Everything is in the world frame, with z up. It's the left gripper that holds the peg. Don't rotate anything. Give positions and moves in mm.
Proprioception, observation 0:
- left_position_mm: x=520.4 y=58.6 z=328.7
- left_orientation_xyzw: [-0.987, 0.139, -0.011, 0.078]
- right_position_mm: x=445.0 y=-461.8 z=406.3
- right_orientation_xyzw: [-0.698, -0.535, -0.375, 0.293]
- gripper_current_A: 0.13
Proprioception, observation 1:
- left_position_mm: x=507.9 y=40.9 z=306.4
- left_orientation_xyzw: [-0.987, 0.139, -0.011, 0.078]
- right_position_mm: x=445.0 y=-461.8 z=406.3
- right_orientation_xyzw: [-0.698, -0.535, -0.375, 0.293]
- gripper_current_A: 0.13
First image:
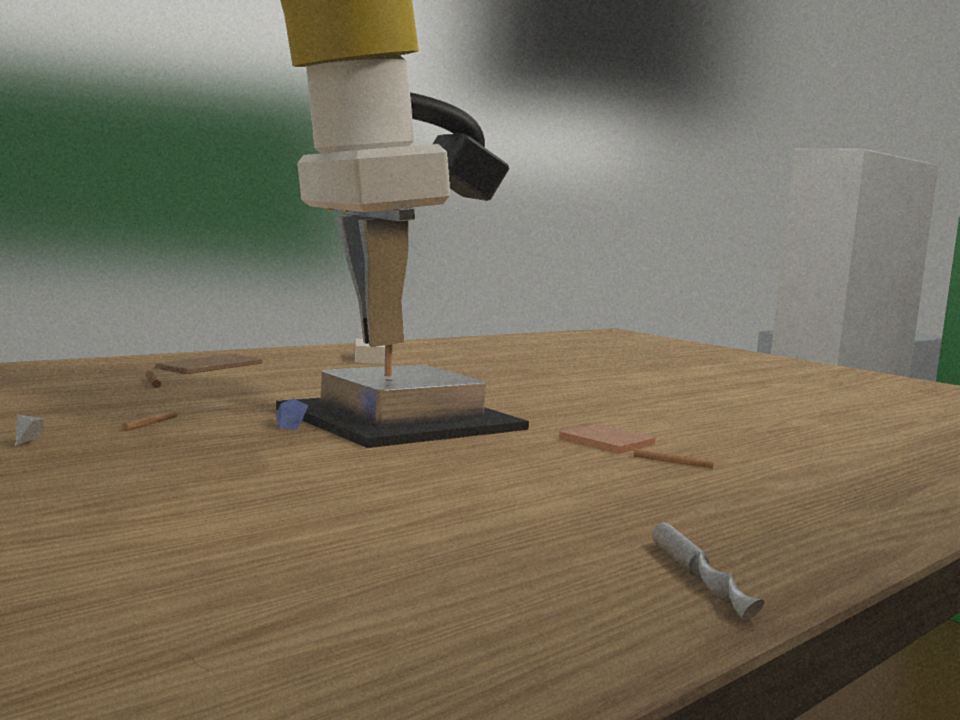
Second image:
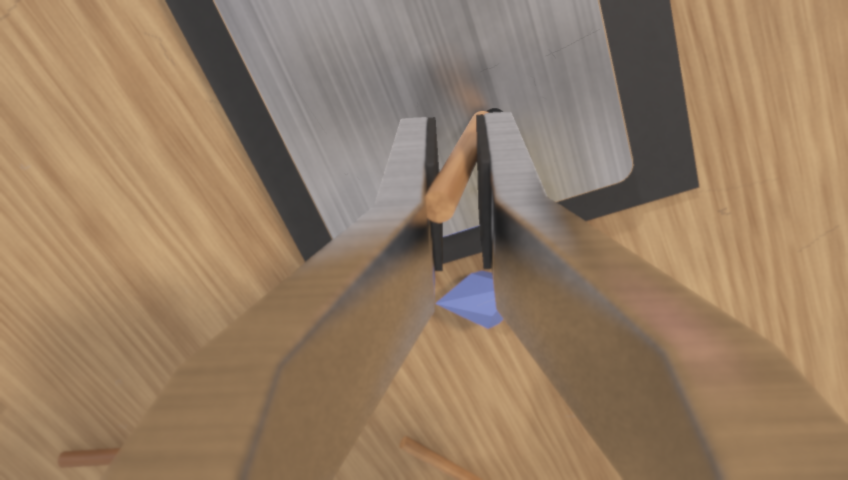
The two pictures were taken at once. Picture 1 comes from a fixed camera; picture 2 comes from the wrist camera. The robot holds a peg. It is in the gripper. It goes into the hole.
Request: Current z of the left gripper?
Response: 306.4 mm
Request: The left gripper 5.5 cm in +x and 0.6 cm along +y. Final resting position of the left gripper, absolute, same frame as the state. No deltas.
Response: x=562.9 y=46.9 z=306.4
